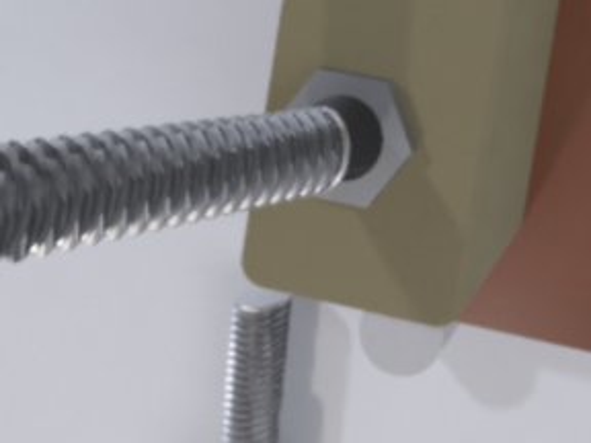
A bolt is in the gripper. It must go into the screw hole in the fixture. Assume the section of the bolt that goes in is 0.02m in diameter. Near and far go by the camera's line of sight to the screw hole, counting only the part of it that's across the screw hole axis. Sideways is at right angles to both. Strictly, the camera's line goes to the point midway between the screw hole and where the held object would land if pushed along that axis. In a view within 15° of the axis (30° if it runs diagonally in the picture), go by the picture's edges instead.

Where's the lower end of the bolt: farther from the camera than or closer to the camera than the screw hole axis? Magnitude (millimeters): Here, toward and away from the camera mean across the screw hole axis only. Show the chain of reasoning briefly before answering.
Tip at x=325, y=148, screw hole at x=341, y=138
Gap along the axis ≈ 5.2 mm
Pushed straight in, it lands at x=338, y=142
Its miss has a component of 5.0 px farther from the camera
Scale that way ≈ 3.91 px/mm
Offset = 5.0 / 3.91 = 1.3 mm
So: 1.3 mm farther
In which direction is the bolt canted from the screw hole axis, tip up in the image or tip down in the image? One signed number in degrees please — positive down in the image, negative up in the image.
17
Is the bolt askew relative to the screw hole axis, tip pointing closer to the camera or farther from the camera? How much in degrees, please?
20 degrees closer
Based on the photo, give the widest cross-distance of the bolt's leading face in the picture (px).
79
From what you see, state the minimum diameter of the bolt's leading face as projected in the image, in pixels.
47
